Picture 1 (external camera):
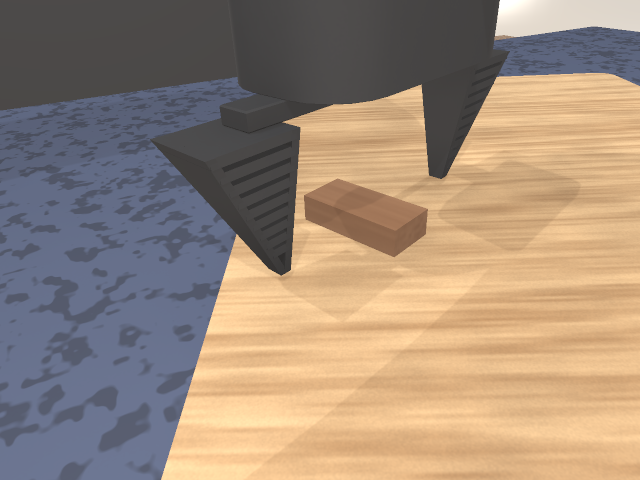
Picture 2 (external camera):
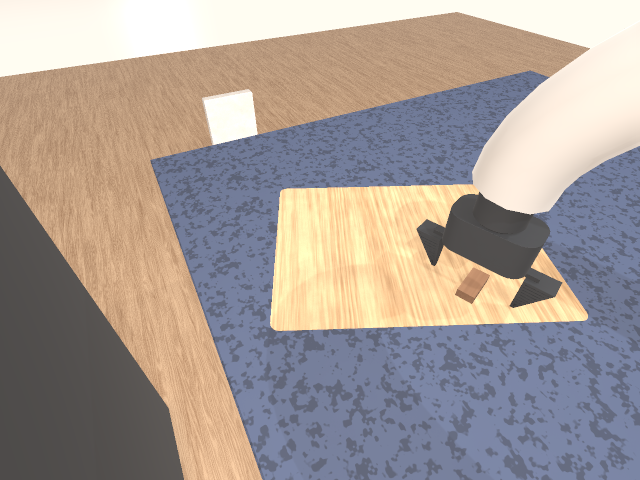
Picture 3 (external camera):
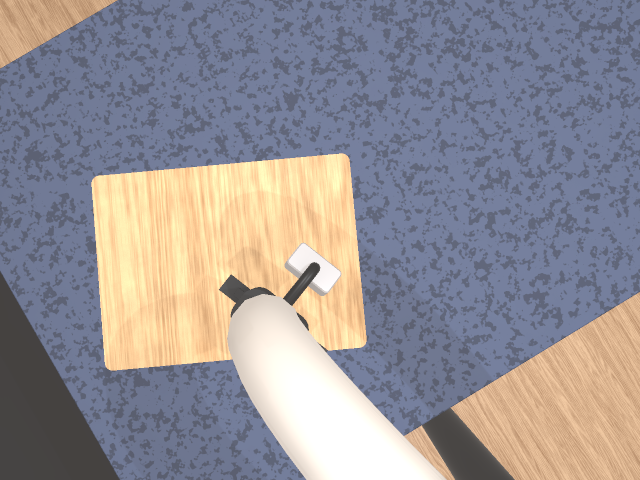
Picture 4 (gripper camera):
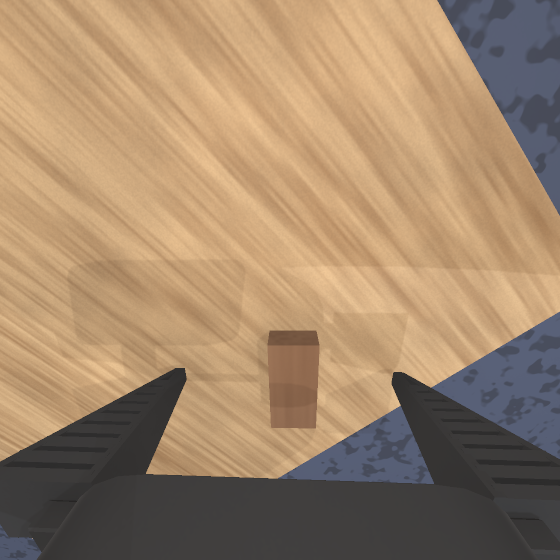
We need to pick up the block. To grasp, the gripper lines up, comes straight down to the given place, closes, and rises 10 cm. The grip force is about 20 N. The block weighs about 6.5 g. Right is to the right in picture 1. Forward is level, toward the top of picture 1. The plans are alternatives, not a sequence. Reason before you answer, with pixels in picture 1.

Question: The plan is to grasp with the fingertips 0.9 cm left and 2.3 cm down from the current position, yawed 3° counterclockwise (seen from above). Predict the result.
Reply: Open fingertips: [269, 321] and [407, 219]
Their height above the table: -1.8 cm
Way in: a finger hits the table at [261, 291].
Answer: A finger hits the table on the way in.

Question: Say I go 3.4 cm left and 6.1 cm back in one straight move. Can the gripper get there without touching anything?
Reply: Path of the gripper's tip: [370, 215] to [275, 317]
Height above the table: 0.5 cm to 0.5 cm
After 4.1 cm, a finger hits the block at [414, 204].
Answer: No

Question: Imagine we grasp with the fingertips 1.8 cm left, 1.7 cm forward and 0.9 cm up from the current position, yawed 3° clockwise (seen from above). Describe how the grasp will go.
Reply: Open fingertips: [232, 219] and [396, 148]
Their height above the table: 1.4 cm
Way in: clear.
Between the pads: nothing. They close 0.3 cm short of it.
Answer: The fingers miss it, and close on air.

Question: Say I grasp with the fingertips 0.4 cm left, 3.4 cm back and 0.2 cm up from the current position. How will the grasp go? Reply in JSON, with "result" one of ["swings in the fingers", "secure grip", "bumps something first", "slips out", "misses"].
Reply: Open fingertips: [261, 331] and [444, 208]
Their height above the table: 0.7 cm
Way in: clear.
The fingers overlap it by 0.5 cm from their tips.
They meet a corner or a slope.
That's too steep for friction to hold.
Answer: {"result": "slips out"}

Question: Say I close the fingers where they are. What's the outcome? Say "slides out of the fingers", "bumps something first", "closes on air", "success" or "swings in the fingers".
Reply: Open fingertips: [284, 266] and [435, 177]
Their height above the table: 0.5 cm
Way in: clear.
The fingers overlap it by 0.7 cm from their tips.
Width at the pads: 2.0 cm
Once gripped, the pads press on it head-on.
Weight: about 6.5 g
Center of mass: [363, 214], 0.2 cm horizontally from the middle of where it's gripped
The pads can hold that.
Answer: success

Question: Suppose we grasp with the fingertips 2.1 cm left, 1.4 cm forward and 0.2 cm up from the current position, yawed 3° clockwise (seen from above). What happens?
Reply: Open fingertips: [226, 241] and [390, 165]
Their height above the table: 0.7 cm
Way in: clear.
The fingers overlap it by 0.5 cm from their tips.
Width at the pads: 2.1 cm
Once gripped, the pads press on it head-on.
Weight: about 6.5 g
Center of mass: [363, 214], 2.2 cm horizontally from the middle of where it's gripped
The pads can hold that.
Answer: It's held firmly, and lifts cleanly.
